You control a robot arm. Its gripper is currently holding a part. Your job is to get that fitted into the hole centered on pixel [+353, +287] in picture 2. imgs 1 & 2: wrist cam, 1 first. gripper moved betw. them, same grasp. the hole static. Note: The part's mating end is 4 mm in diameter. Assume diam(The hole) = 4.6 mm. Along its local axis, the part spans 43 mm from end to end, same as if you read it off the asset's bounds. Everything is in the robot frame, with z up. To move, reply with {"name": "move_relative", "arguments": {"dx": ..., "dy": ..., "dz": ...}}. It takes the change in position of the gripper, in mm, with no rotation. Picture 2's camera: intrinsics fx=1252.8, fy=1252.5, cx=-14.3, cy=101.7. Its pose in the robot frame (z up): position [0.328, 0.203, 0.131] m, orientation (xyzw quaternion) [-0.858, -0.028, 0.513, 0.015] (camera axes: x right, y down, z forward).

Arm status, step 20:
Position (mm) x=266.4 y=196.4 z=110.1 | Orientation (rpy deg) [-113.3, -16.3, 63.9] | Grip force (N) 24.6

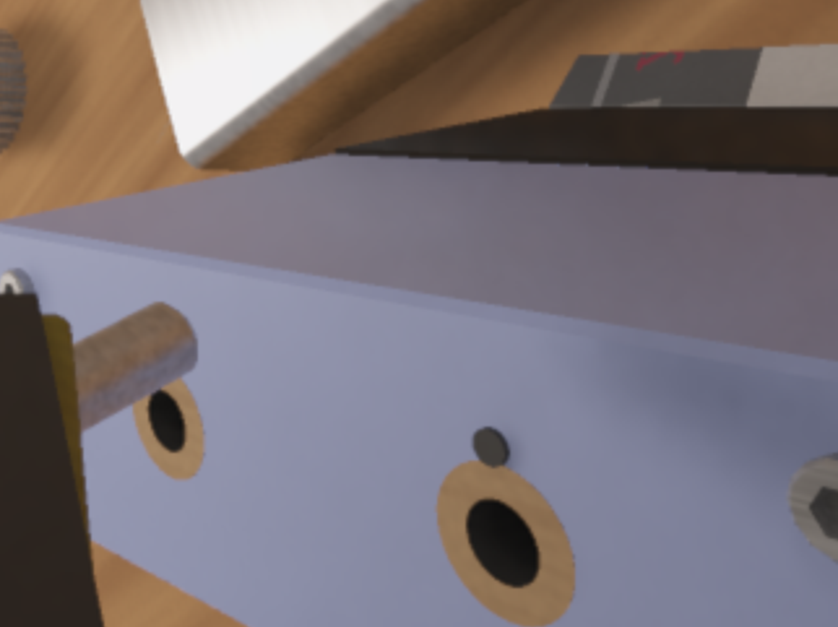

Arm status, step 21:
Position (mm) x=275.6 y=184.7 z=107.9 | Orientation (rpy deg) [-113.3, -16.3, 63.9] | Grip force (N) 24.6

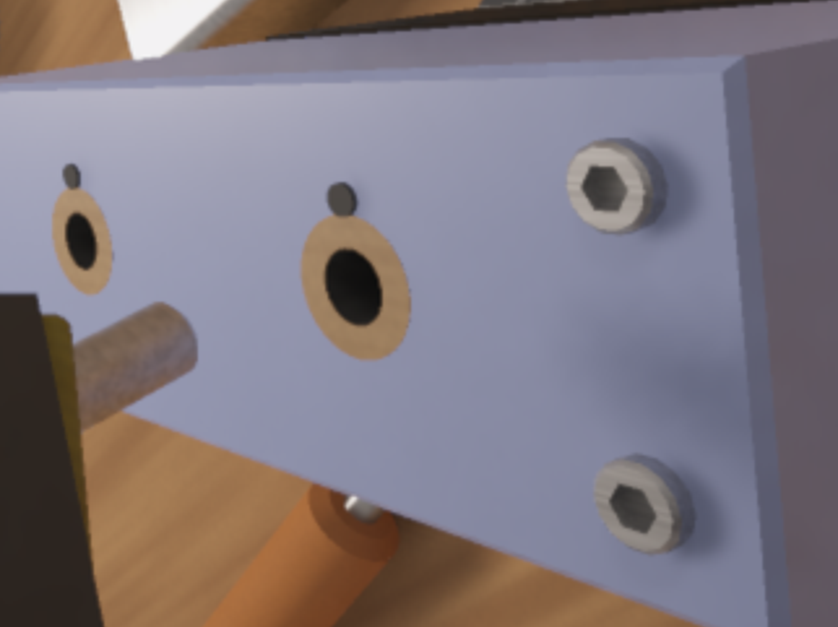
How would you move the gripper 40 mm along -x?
{"name": "move_relative", "arguments": {"dx": -40.0, "dy": 0.0, "dz": 0.0}}

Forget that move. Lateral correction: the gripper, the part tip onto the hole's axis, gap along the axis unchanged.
{"name": "move_relative", "arguments": {"dx": 0.0, "dy": -0.1, "dz": 0.0}}
